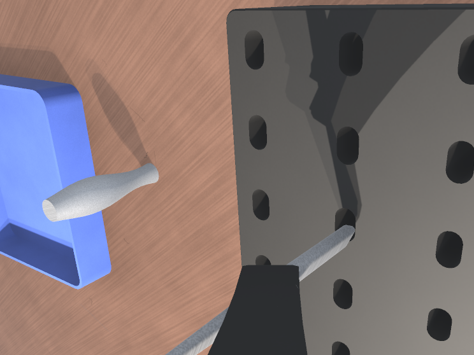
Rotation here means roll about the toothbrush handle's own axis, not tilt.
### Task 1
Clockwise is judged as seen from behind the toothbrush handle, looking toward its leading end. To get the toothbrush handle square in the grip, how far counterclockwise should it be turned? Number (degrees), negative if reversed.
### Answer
24.8
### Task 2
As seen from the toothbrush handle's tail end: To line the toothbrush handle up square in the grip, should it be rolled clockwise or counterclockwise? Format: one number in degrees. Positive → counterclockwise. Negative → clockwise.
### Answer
24.8
